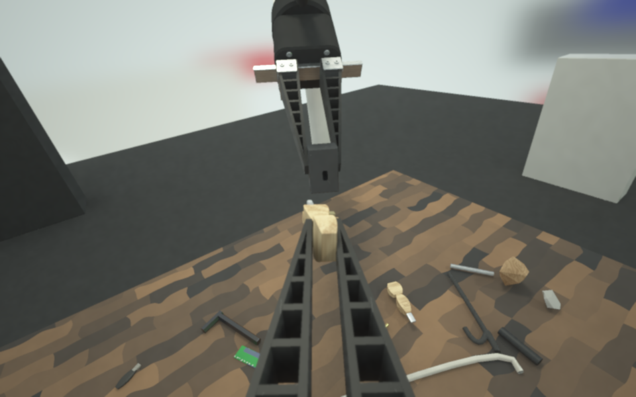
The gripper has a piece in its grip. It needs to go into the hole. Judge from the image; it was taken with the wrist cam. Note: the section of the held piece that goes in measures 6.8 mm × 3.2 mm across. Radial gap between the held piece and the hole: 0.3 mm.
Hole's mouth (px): (325, 175)
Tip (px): (309, 205)
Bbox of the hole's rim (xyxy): [322, 170, 327, 180]
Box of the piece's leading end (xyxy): [306, 199, 311, 210]
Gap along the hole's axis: 26.8 mm
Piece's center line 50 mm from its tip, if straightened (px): (316, 248)
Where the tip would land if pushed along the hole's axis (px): (307, 190)
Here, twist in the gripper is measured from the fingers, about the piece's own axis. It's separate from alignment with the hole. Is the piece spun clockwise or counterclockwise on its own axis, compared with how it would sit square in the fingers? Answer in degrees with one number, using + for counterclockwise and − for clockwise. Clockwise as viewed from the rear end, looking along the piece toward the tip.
-2
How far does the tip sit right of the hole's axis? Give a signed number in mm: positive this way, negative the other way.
-14.8
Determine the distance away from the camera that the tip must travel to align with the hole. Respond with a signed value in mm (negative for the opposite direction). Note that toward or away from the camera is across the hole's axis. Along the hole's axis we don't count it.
-7.1
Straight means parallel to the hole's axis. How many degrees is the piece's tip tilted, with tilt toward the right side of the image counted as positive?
-5°
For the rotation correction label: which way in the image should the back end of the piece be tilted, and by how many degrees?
Left, 5°
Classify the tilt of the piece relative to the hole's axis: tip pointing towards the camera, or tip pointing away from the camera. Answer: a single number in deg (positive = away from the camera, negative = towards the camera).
7
